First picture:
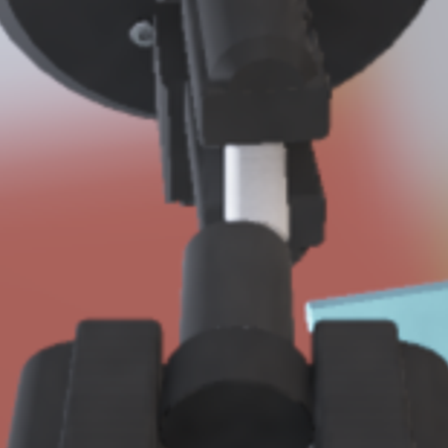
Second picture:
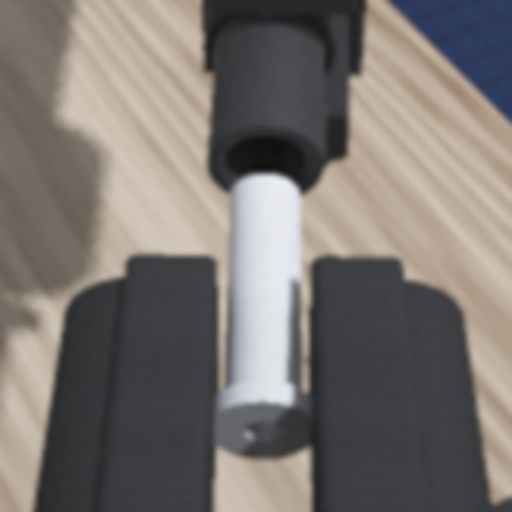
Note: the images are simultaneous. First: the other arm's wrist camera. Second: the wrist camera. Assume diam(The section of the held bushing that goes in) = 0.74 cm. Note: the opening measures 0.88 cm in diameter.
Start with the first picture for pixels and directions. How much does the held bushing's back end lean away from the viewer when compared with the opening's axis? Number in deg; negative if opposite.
1

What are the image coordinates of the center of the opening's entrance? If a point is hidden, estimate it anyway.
(237, 260)

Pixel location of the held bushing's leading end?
(257, 245)

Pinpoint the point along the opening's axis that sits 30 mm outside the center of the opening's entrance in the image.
(237, 99)

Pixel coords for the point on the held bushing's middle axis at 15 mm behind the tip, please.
(255, 163)

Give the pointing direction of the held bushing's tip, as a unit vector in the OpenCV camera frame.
[0.00, 0.51, -0.86]

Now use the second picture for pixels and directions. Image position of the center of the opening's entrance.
(265, 166)

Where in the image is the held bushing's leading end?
(264, 198)

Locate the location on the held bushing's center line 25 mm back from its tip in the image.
(263, 418)

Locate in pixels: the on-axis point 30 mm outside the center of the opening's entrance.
(256, 431)

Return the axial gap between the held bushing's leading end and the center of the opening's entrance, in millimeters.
2.3 mm

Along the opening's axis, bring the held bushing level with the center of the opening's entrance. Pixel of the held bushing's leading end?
(265, 180)

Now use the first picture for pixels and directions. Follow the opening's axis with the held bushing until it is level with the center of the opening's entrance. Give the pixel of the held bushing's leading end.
(257, 260)

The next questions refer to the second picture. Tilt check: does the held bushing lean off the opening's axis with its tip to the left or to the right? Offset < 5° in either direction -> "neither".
neither

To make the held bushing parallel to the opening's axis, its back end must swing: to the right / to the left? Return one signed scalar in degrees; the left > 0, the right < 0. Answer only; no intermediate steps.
1
